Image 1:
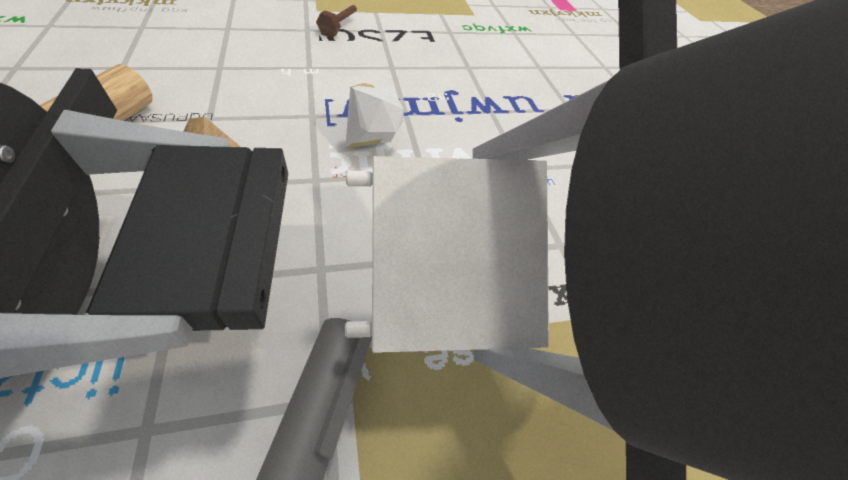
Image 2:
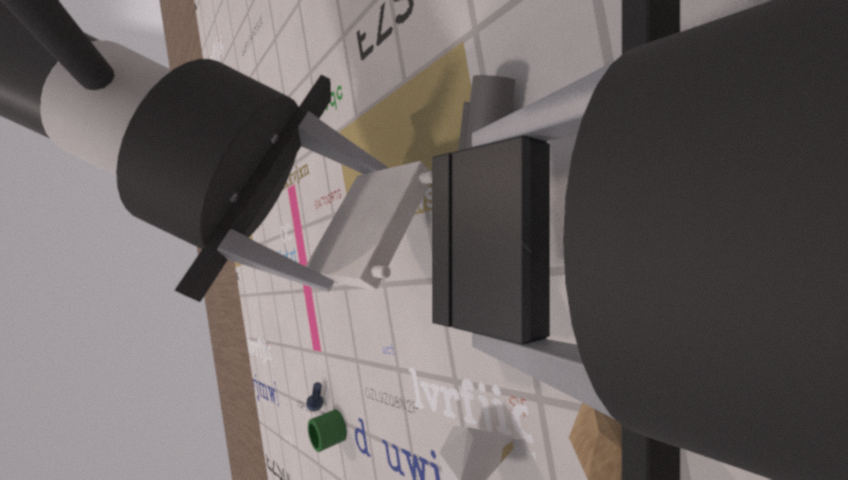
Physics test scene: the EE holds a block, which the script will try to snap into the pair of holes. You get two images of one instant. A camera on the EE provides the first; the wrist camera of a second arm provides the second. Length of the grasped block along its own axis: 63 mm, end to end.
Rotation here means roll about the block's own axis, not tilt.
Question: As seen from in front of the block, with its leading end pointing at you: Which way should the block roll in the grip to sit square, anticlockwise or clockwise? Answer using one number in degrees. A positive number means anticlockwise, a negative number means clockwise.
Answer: 0
